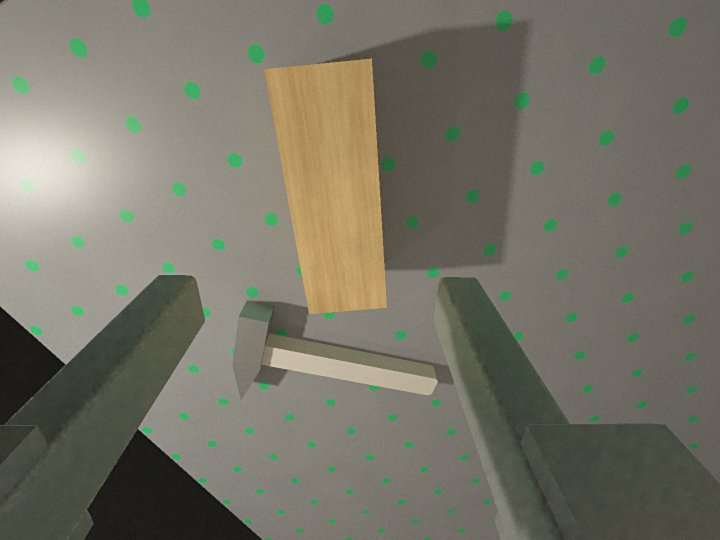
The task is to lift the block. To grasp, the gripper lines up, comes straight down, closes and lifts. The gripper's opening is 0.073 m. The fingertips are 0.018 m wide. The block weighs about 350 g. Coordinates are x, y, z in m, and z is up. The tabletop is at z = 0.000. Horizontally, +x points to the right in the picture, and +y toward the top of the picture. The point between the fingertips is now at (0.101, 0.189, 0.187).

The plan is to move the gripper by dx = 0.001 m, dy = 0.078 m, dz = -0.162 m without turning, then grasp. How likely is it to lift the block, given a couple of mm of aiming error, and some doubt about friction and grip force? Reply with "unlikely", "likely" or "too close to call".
too close to call

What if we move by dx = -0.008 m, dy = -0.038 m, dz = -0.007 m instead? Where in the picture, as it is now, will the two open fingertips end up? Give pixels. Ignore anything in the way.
(208, 373) and (401, 373)

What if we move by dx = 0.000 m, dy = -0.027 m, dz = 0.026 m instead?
(187, 428) and (444, 427)

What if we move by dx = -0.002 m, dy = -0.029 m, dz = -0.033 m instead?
(241, 315) and (409, 316)

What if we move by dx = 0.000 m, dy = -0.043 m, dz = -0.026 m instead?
(245, 351) and (413, 351)
